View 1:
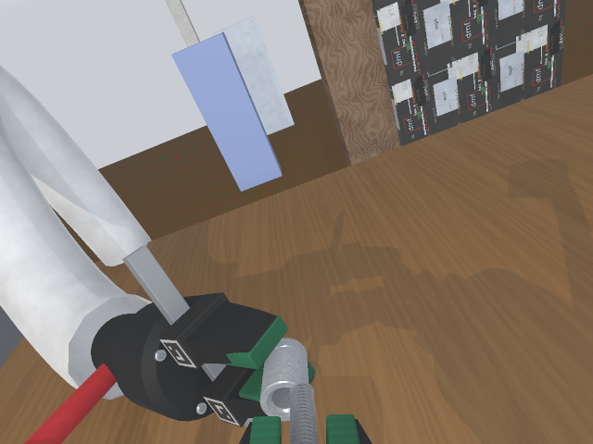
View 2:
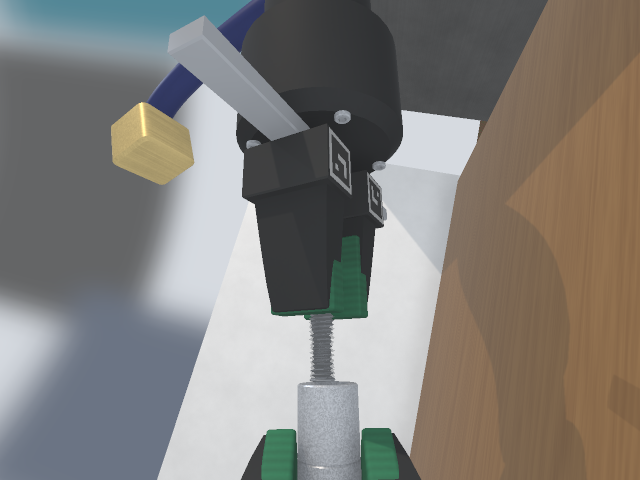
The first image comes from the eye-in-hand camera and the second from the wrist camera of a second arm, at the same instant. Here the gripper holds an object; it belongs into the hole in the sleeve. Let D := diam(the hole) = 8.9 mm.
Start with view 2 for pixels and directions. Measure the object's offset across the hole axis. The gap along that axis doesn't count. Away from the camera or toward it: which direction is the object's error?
Away from the camera.

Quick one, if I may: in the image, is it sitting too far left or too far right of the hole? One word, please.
left

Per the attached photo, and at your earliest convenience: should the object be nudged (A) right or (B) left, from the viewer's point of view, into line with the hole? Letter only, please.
A
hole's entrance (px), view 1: (284, 402)
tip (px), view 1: (302, 391)
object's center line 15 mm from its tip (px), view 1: (303, 430)
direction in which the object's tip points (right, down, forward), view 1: [-0.01, -0.29, 0.96]
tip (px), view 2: (322, 380)
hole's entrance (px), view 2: (327, 383)
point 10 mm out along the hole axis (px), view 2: (327, 345)
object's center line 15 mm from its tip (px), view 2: (321, 329)
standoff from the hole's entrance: 0.2 mm
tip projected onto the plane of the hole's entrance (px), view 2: (322, 381)
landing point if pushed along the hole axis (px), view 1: (302, 390)

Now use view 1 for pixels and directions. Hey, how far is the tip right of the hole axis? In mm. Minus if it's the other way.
5.7

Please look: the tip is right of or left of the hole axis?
right

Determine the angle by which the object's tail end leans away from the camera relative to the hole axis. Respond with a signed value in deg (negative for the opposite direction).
0
